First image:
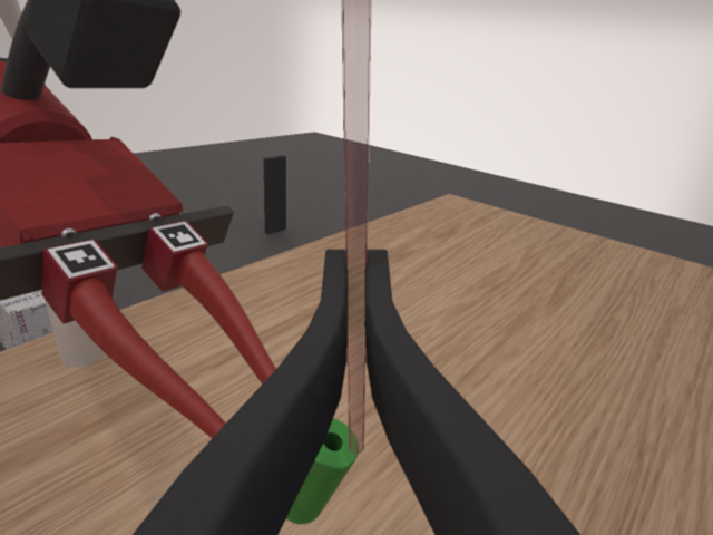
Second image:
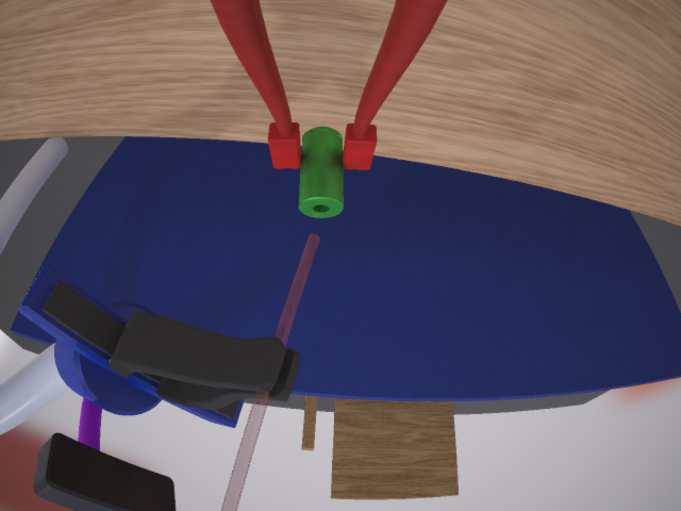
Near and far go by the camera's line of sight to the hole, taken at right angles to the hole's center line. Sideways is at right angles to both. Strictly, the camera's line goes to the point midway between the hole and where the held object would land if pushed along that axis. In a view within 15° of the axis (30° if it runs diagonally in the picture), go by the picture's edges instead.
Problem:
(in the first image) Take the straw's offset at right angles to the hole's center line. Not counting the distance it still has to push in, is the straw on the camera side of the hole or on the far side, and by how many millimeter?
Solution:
On the camera side, 4.0 mm.
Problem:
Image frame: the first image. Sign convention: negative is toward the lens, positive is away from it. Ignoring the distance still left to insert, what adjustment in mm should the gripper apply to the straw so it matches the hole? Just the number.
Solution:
4.0
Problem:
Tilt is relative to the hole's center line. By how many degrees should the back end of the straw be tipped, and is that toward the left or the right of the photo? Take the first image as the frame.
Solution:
19°, toward the right.
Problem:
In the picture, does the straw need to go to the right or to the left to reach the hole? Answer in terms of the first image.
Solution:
It needs to go to the left.
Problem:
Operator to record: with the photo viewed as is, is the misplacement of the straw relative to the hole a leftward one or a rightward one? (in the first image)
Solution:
Rightward
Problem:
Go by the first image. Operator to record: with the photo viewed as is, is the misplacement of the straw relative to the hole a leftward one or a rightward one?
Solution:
Rightward
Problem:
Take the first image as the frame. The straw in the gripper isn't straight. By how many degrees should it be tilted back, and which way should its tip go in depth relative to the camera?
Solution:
10°, tip toward the camera
